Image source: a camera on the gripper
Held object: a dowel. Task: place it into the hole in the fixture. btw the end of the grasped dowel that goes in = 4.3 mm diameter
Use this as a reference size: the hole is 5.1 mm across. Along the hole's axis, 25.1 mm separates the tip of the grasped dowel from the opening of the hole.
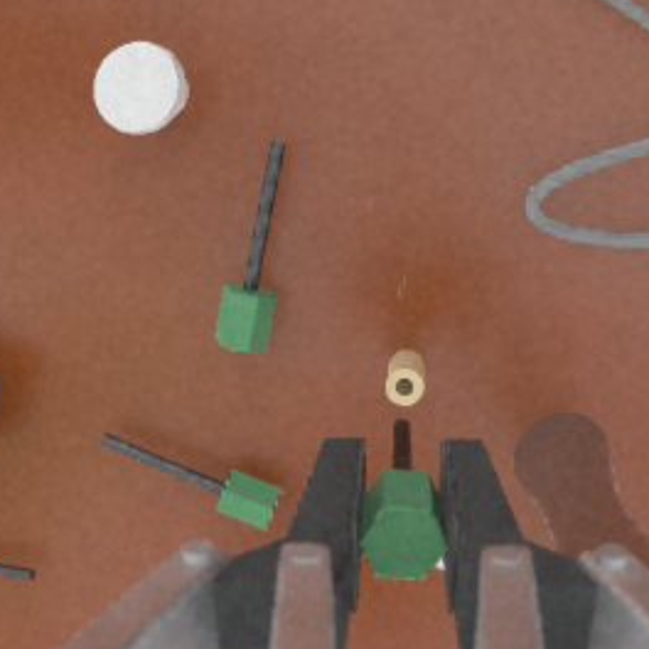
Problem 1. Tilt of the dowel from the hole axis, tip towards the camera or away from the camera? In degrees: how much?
1° away
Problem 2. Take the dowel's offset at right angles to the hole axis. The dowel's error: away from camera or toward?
Away from the camera.
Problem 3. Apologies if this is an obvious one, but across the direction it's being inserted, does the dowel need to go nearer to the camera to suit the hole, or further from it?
nearer
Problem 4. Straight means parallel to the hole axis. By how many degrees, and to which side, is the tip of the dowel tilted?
2° to the left
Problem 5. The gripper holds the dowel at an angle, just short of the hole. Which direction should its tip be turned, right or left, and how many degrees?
Right, 2 degrees
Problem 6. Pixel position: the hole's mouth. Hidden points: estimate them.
(404, 387)
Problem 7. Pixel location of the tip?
(401, 426)
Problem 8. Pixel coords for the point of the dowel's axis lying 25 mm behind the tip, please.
(402, 465)
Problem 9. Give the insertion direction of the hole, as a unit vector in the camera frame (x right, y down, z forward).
[0.11, -0.29, 0.95]
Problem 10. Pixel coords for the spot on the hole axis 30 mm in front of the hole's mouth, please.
(401, 424)
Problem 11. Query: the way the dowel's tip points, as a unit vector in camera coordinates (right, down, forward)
[0.07, -0.28, 0.96]
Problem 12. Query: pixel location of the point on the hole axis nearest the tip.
(401, 417)
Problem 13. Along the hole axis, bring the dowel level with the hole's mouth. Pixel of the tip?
(404, 395)
